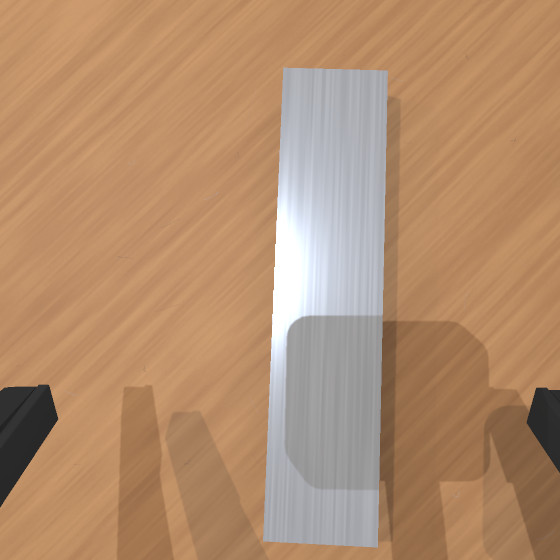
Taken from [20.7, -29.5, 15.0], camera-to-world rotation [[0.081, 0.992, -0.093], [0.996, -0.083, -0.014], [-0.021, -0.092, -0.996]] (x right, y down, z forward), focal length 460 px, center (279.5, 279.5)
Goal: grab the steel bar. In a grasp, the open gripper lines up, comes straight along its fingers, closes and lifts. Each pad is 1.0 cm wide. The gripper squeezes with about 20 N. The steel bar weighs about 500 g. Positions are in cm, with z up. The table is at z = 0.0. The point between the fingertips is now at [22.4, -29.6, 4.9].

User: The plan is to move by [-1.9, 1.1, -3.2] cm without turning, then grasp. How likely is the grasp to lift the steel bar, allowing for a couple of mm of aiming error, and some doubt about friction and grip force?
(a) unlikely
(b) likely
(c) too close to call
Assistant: c
